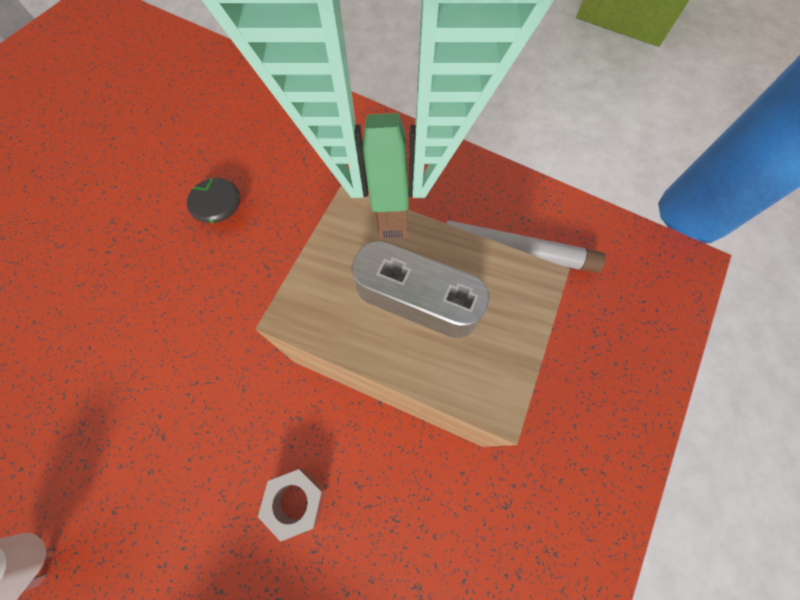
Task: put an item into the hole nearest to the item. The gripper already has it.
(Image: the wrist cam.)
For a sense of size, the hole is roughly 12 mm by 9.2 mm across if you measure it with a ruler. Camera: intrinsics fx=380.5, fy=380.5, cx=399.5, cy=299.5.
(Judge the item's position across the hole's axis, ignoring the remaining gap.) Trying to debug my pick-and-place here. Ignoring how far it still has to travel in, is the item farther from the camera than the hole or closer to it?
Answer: Farther
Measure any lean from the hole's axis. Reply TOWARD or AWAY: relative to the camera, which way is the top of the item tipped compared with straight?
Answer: AWAY
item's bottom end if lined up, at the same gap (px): (392, 240)
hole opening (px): (393, 272)
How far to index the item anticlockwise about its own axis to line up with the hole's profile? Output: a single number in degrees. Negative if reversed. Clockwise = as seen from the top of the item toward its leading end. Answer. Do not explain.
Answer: -23
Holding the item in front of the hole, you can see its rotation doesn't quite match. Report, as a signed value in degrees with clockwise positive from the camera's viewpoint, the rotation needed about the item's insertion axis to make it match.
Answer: +23 degrees
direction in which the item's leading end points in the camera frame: [0.06, 0.62, 0.78]
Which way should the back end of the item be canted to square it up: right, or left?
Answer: It should be canted right.
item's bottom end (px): (393, 232)
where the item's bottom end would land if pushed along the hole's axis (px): (394, 265)
